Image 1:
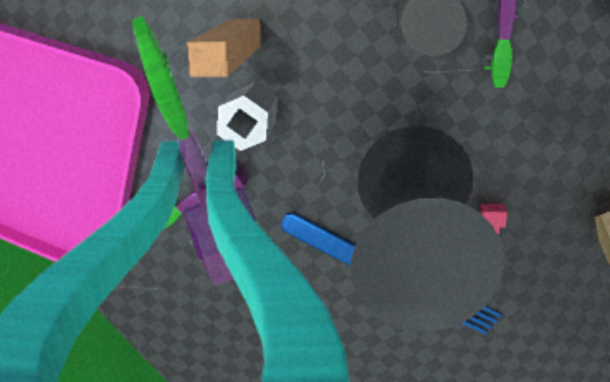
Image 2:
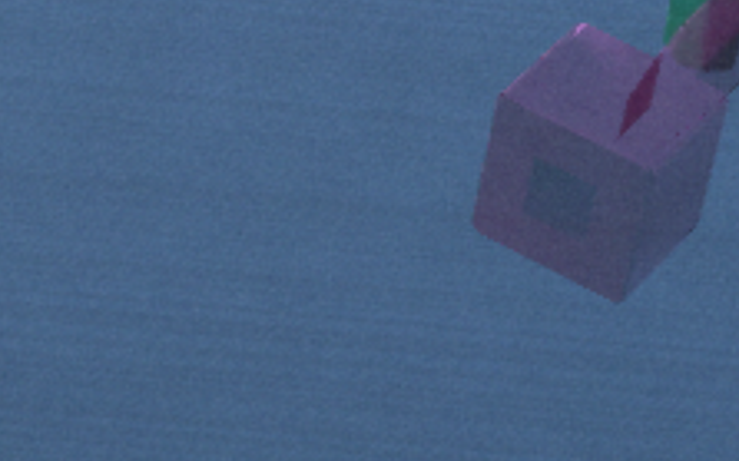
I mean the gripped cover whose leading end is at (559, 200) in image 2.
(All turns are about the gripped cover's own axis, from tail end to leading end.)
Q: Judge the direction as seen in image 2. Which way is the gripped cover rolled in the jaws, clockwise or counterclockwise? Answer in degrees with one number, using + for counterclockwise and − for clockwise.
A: -18.6
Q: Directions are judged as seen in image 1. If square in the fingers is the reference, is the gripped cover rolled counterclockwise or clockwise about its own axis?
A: counterclockwise
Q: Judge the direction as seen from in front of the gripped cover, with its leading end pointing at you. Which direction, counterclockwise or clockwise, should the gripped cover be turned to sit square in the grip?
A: counterclockwise
